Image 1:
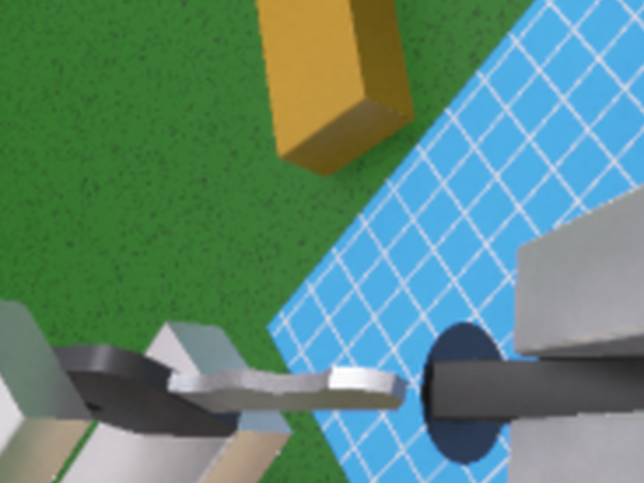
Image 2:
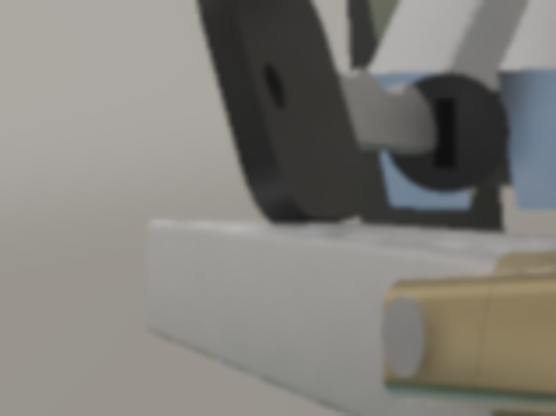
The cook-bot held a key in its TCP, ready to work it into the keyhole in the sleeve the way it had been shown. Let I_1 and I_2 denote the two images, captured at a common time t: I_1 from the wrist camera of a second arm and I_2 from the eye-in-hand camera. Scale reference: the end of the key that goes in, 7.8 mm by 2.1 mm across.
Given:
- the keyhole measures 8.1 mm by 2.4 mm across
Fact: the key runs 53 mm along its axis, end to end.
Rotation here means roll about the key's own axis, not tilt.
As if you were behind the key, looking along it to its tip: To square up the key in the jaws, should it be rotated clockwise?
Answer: Yes
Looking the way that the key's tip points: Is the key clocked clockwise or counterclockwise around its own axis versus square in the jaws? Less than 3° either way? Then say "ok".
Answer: Counterclockwise
